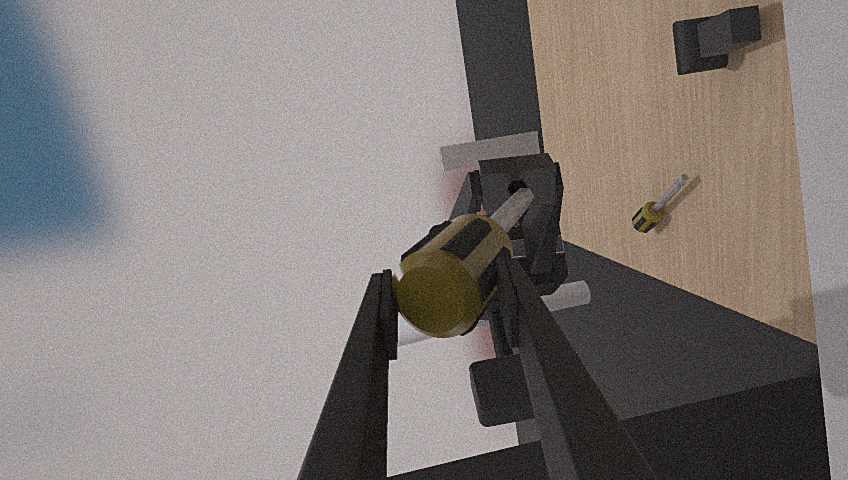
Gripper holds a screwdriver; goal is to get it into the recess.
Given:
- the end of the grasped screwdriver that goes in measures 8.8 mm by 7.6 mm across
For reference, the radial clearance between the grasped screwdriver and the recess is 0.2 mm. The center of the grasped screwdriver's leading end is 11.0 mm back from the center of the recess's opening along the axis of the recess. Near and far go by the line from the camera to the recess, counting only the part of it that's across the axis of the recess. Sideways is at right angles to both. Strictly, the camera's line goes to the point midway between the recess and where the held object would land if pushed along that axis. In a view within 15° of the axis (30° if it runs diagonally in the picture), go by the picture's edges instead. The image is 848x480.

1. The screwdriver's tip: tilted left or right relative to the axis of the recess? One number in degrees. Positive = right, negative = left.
17

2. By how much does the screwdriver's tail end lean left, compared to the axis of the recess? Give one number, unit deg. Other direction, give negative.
17

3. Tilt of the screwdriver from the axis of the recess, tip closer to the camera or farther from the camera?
Farther

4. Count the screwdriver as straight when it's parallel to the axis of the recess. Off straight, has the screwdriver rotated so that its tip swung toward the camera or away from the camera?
Away from the camera

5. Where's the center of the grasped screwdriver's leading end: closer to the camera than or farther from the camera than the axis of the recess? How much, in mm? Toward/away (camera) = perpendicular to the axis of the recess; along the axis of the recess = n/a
1 mm closer

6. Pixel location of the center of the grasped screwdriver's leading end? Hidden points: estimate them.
(524, 196)

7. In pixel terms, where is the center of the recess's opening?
(517, 188)

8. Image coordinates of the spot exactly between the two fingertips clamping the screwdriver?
(445, 283)

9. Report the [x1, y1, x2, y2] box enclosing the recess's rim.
[508, 180, 526, 196]

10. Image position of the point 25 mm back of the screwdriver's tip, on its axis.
(511, 210)

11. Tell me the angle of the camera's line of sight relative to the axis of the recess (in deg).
29

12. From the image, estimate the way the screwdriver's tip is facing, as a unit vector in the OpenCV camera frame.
[0.38, -0.33, 0.87]

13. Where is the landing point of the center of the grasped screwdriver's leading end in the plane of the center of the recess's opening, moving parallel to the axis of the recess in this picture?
(520, 185)

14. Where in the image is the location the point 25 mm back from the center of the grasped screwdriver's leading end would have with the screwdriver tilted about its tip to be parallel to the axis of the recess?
(536, 224)

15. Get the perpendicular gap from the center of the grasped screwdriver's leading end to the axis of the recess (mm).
2
